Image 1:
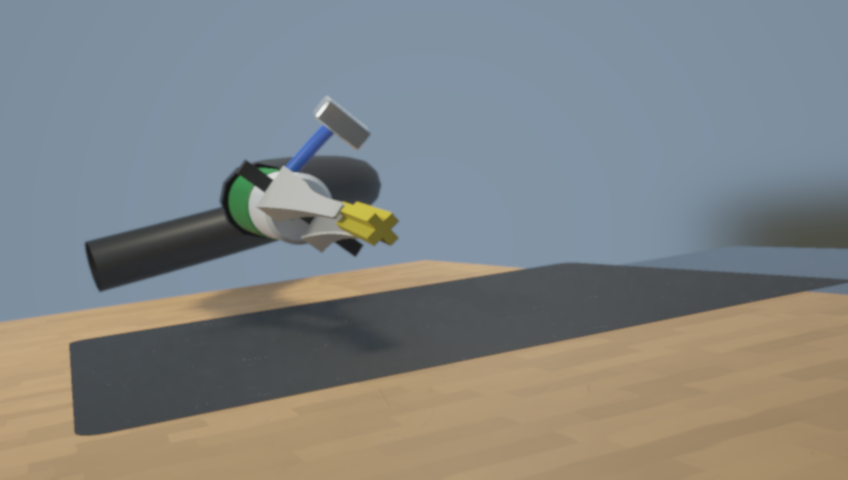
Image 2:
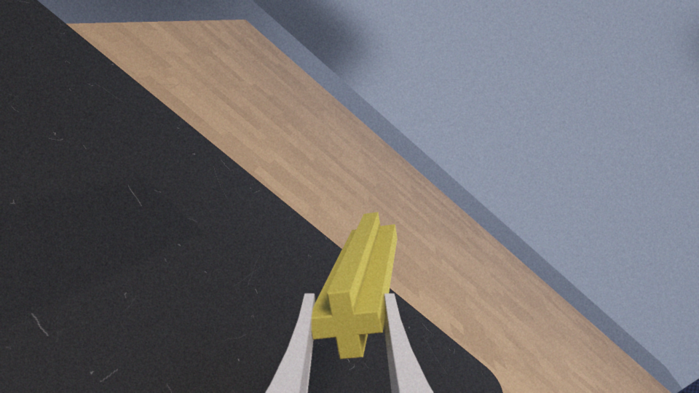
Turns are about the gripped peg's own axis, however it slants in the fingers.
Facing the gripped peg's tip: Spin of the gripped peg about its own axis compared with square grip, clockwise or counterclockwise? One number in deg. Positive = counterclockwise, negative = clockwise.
-10
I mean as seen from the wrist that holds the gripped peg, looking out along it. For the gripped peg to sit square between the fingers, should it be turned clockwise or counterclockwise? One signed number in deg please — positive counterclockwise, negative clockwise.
-10
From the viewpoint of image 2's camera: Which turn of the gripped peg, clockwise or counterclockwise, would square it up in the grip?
Clockwise
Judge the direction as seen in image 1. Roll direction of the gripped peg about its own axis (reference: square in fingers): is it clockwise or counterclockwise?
Clockwise
